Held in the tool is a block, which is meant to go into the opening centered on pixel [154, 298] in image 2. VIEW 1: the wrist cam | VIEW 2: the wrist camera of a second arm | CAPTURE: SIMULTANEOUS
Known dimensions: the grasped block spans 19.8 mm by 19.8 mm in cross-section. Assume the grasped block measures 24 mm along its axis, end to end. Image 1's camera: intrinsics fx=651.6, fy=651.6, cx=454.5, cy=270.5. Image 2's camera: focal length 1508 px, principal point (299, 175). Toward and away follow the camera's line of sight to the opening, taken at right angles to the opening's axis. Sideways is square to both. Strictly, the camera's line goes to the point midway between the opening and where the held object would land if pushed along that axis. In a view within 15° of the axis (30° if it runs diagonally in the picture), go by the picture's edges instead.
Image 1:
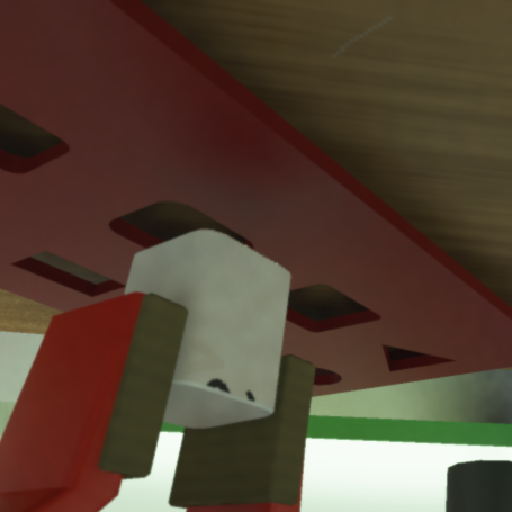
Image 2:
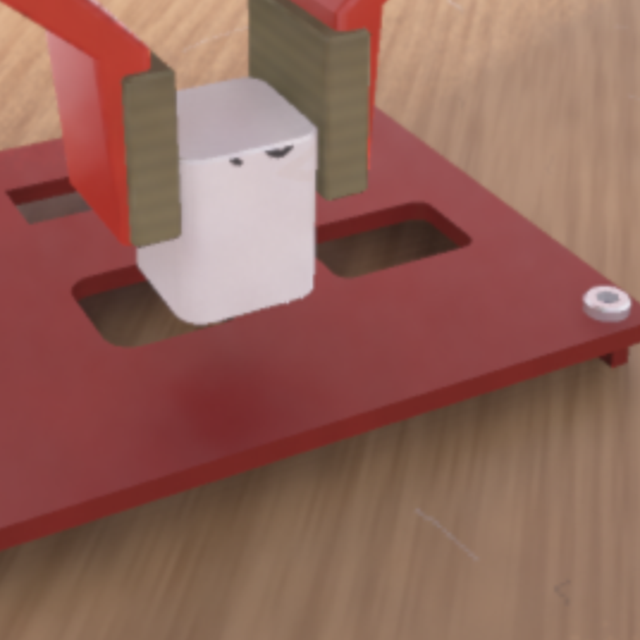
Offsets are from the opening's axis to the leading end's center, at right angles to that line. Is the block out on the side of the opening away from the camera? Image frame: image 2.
No

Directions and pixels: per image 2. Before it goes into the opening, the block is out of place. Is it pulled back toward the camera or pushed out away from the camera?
Pulled back

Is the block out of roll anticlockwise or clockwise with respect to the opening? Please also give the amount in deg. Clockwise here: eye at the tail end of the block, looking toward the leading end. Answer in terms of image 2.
0 degrees

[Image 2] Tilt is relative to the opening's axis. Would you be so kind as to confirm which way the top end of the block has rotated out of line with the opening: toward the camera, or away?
Toward

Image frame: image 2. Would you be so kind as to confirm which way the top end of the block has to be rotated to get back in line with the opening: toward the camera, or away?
Away
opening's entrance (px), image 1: (183, 237)
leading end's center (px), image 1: (215, 265)
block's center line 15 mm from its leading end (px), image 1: (198, 350)
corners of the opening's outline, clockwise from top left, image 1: (98, 225), (173, 195), (263, 248), (190, 270)
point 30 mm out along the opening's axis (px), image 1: (144, 389)
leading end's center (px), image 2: (224, 275)
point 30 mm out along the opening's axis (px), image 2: (145, 114)
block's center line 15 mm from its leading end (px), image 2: (223, 179)
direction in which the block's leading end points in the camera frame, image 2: [-0.01, 0.87, 0.49]
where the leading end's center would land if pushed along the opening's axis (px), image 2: (226, 348)
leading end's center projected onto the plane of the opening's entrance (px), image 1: (228, 205)

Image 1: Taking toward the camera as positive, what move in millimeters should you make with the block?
-15.8 mm

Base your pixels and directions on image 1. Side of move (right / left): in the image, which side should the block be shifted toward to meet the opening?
Left

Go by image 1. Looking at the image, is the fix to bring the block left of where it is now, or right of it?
The fix is to bring it left.
